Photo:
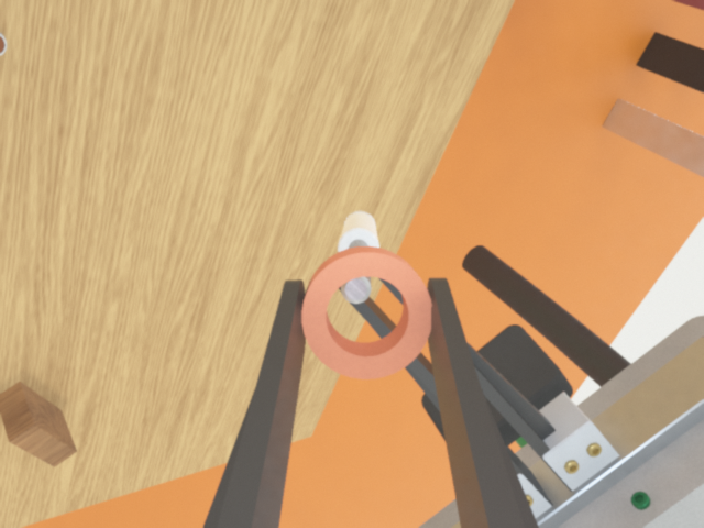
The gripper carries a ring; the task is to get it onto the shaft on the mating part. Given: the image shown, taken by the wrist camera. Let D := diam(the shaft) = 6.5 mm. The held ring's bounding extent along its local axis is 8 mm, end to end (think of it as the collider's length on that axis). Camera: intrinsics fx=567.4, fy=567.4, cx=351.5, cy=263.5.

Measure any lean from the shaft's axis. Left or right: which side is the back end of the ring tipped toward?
Right
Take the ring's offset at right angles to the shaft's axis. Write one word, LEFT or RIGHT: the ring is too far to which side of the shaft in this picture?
RIGHT
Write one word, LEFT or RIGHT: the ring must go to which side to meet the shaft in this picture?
LEFT
